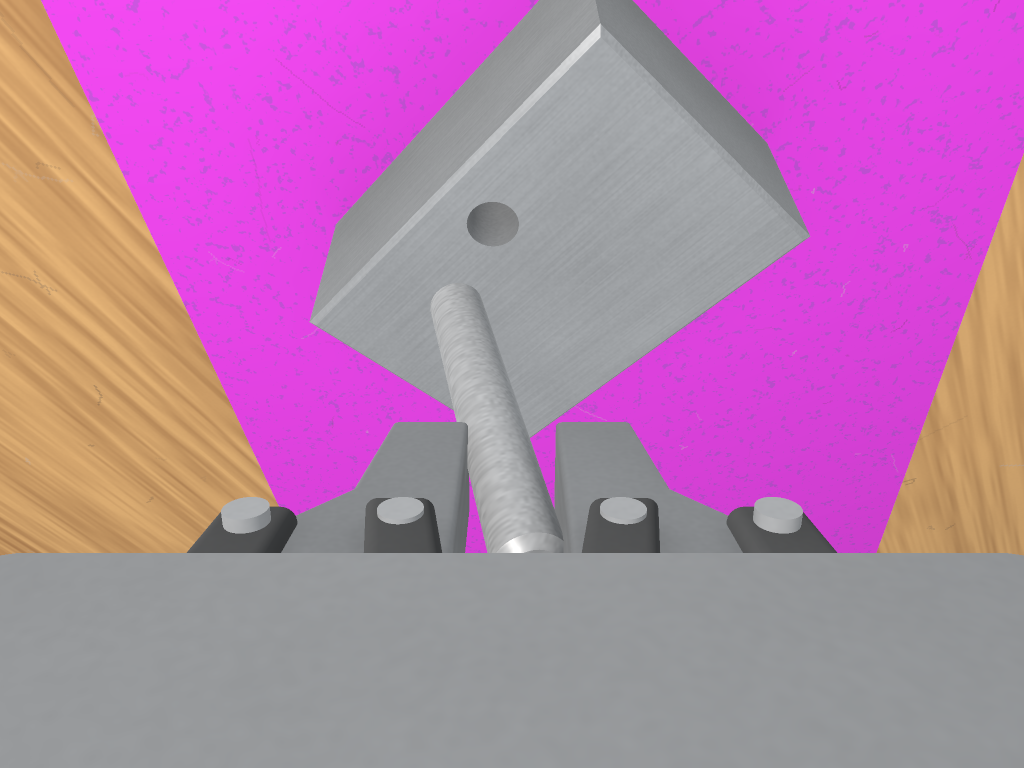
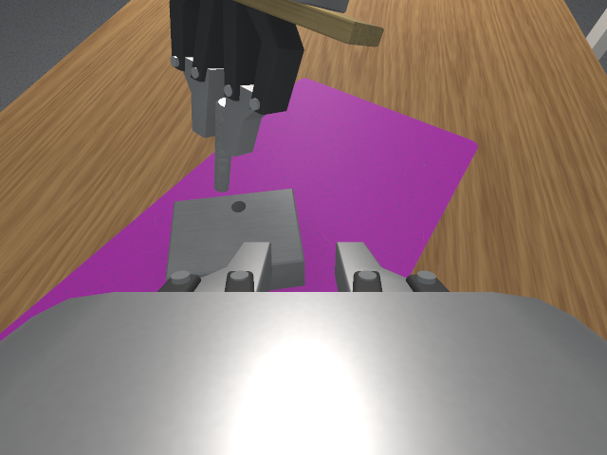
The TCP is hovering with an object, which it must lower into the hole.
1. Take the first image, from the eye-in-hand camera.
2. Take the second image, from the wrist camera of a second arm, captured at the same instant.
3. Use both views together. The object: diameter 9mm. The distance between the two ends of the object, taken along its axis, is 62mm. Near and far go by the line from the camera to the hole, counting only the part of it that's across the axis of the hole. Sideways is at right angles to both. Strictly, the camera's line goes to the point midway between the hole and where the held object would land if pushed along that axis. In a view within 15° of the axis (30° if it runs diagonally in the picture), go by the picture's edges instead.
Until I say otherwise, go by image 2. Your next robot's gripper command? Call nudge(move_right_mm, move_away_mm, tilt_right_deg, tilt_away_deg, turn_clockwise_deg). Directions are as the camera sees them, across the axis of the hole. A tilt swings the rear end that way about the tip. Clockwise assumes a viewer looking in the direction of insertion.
nudge(6.8, -3.3, -13, 5, 0)
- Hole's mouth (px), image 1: (492, 224)
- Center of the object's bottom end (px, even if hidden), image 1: (455, 302)
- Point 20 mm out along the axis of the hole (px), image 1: (491, 290)
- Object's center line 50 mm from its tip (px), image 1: (511, 496)
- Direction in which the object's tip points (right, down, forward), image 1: [-0.19, -0.56, 0.81]
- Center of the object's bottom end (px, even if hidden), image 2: (221, 188)
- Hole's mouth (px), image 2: (238, 206)
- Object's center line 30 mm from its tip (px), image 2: (223, 153)
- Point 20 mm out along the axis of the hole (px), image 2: (232, 186)
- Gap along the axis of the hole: 17.9 mm
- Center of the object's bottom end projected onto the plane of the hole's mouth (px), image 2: (227, 205)
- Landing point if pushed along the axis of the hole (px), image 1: (459, 243)
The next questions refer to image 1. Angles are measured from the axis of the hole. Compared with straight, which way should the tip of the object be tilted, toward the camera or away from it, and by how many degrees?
Toward the camera, 10°
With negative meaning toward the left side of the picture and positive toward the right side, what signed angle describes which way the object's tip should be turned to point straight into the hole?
+10°
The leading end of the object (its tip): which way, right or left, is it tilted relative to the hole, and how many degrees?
Left, 10°
